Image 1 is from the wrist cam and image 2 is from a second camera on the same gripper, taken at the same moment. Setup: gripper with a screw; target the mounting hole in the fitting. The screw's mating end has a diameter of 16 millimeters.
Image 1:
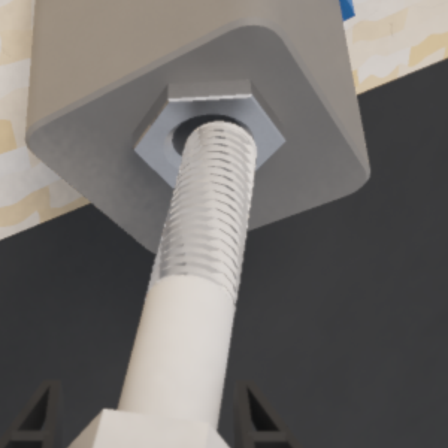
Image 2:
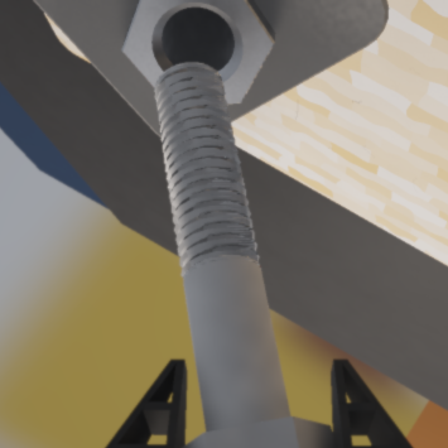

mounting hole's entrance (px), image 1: (208, 146)
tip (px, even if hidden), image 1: (221, 151)
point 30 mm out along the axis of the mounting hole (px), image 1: (215, 258)
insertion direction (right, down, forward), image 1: [-0.01, -0.89, 0.46]
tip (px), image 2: (188, 86)
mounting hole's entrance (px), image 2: (197, 47)
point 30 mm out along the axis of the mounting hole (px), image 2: (186, 130)
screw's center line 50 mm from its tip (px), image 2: (223, 285)
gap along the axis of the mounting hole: 6.4 mm
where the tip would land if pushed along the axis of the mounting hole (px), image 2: (190, 70)
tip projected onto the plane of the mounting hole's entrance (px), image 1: (219, 128)
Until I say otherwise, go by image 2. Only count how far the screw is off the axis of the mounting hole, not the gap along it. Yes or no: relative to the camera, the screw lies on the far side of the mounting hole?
Yes
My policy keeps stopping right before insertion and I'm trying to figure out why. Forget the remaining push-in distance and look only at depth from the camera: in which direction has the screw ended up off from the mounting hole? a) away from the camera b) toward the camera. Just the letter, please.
a
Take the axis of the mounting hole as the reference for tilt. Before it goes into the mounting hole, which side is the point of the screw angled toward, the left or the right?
It's angled toward the left.
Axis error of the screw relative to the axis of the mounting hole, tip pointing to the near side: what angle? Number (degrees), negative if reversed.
13
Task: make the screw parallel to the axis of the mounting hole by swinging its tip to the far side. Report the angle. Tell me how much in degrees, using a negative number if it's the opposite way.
13
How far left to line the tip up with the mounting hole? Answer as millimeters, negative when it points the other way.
-0.8
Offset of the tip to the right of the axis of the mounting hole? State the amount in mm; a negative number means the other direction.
-0.8
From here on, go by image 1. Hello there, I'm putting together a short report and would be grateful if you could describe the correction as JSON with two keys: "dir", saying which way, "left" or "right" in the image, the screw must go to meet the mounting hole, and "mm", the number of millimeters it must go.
{"dir": "left", "mm": 2.6}
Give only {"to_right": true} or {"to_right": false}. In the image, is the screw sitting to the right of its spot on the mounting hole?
{"to_right": true}
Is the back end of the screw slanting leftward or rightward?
It slants leftward.
